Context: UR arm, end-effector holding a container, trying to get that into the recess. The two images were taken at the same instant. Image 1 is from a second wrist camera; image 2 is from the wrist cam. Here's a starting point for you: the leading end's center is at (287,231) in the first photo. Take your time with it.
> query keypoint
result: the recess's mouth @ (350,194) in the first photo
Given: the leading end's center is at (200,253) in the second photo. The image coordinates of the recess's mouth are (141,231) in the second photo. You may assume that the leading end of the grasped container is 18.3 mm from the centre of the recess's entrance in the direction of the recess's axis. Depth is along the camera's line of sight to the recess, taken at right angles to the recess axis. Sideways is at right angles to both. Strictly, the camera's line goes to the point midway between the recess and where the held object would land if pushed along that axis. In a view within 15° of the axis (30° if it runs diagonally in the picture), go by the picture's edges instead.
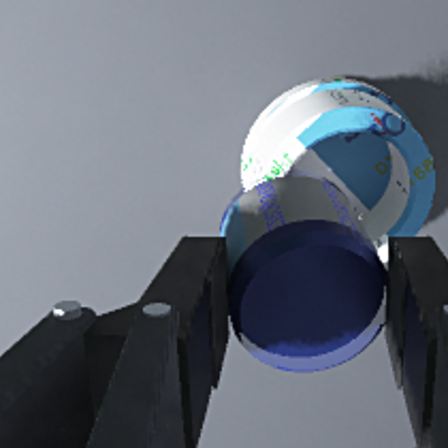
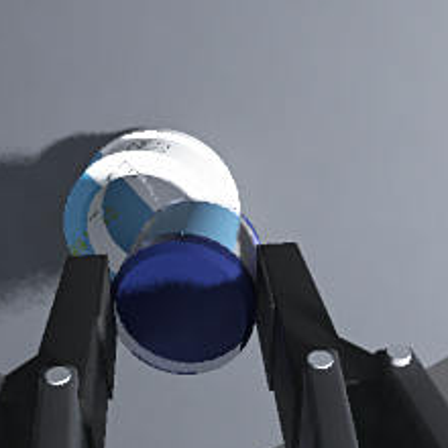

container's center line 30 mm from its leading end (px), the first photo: (306,289)
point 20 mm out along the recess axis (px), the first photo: (371,224)
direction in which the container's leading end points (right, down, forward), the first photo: [-0.17, -0.36, 0.92]
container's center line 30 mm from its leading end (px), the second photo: (185,298)
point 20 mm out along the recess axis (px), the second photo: (124,255)
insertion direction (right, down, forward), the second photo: [0.21, -0.36, 0.91]
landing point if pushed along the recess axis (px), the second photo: (210,231)
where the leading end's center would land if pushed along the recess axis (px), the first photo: (274,202)
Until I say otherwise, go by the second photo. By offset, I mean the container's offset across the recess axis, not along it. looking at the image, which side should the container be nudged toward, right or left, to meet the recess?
left
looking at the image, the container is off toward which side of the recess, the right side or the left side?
the right side
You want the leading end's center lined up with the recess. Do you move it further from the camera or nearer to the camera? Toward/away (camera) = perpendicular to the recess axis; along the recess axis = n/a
further
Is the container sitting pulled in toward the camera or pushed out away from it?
Pulled in toward the camera, 12.0 mm.
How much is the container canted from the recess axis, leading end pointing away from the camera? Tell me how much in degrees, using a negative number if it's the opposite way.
1
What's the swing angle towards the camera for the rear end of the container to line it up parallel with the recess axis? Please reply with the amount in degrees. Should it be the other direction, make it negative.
-1
